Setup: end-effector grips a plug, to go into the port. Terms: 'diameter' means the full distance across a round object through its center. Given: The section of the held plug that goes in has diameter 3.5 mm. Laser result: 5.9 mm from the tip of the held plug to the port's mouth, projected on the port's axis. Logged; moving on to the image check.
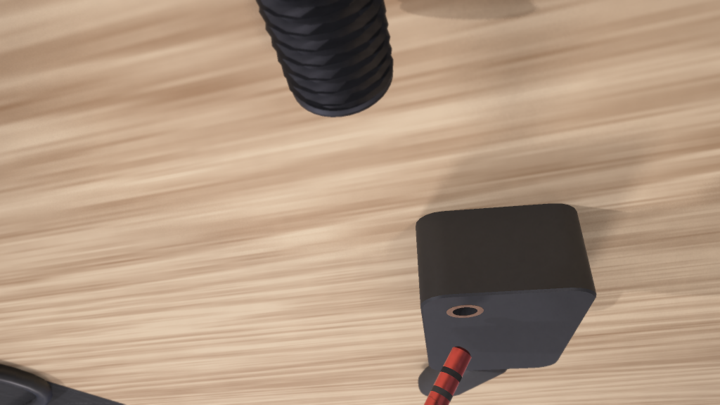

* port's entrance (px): (465, 311)
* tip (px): (463, 350)
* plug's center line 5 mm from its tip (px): (450, 376)
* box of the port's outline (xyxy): [452, 307, 477, 315]
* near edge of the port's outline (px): (464, 307)
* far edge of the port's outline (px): (465, 315)
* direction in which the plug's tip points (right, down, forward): [0.50, -0.76, 0.41]
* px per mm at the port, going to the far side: 2.0
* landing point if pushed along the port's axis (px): (459, 316)
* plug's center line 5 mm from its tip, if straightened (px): (466, 380)

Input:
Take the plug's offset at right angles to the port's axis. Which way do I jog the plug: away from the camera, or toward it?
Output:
toward

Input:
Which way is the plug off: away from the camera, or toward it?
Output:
away

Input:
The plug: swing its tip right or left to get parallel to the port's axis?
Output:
left

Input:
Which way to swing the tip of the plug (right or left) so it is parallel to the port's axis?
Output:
left
